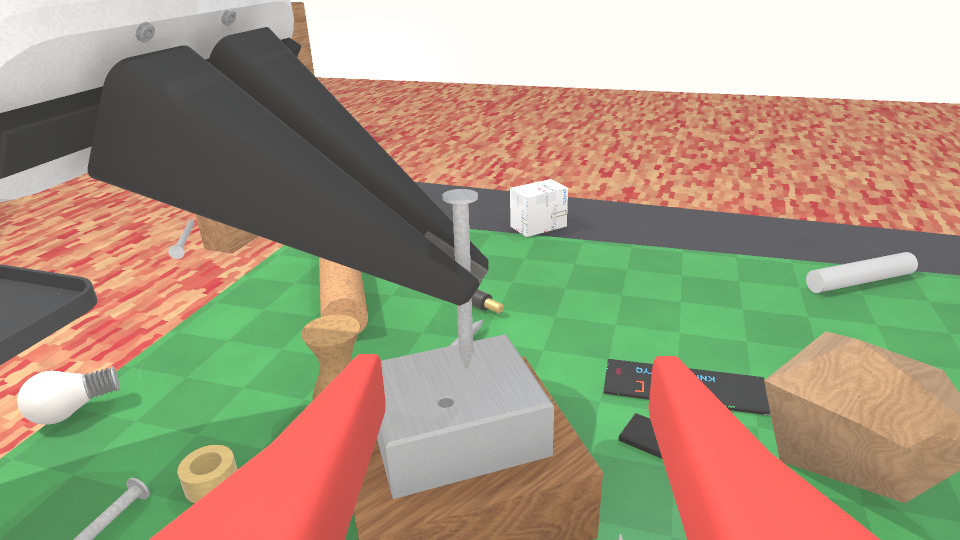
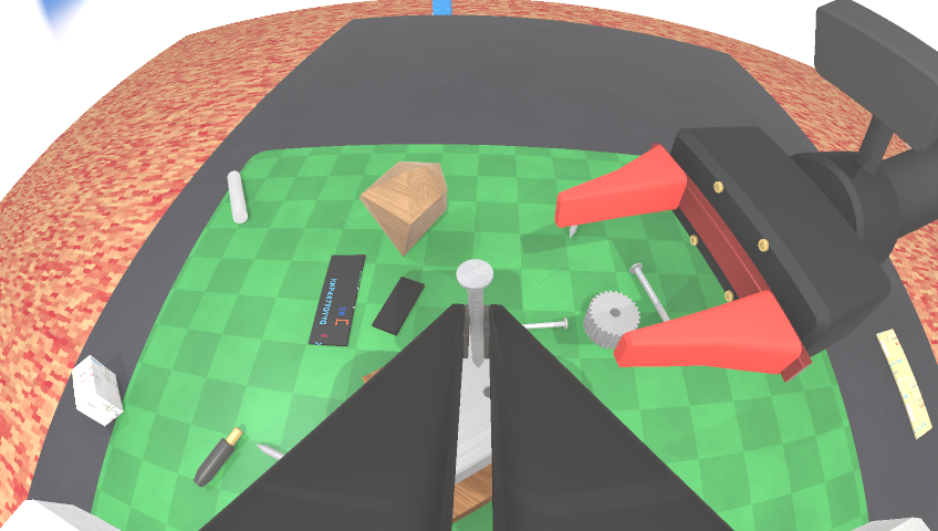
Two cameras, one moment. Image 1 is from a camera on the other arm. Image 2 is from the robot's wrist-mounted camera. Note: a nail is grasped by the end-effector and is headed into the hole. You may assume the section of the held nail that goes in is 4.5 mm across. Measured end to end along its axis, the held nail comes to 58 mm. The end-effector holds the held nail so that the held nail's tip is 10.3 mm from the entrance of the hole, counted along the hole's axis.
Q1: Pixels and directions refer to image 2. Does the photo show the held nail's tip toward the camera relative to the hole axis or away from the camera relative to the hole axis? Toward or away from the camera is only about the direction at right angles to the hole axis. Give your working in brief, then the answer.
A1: Image 2: bottom at (478, 367), hole at (489, 391)
Image 1: bottom at (466, 369), hole at (445, 401)
Let g be the gap along the axis, d the offset away from image 2's camera, and s the offset to the right in image 2
s ≈ -5.0 mm
In image 2 it looks 9.0 mm out along the axis: 0.37 g + 0.93 d + 0.04 s = 9.0
In image 1 it looks 9.4 mm out along the axis: 0.77 g - 0.26 d - 0.58 s = 9.4
Solving: g = 10.4 mm, d = 5.8 mm
Answer: away
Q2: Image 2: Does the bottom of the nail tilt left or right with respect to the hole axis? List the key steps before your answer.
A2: Bottom at (478, 367)
50 mm back along its center line: (475, 291)
If it were straight, that would be at (480, 291)
The difference has a component of 5.2 px left
At about 3.56 px/mm, that's 5.2 / 3.56 = 1.5 mm
Its rear end leans asin(1.5 / 50) = 2° that way, so its bottom points right
Answer: right
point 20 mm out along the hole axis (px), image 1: (442, 350)
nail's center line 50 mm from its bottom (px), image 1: (461, 221)
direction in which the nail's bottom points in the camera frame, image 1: [0.02, 0.90, 0.44]
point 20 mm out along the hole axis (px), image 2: (491, 371)
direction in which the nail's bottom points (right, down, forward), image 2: [0.04, 0.64, 0.77]
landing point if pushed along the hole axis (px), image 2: (478, 377)
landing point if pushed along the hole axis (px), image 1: (468, 395)
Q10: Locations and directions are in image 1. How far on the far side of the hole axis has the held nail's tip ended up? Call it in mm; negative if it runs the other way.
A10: 2.4
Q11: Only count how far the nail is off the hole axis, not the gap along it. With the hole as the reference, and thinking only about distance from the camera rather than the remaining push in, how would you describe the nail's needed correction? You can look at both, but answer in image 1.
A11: Closer to the camera
